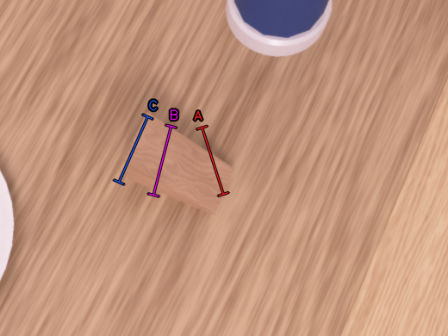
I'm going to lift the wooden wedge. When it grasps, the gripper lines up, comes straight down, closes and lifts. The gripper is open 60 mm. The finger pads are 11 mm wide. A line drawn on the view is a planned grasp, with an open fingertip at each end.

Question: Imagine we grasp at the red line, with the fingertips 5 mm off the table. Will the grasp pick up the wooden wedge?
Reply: No
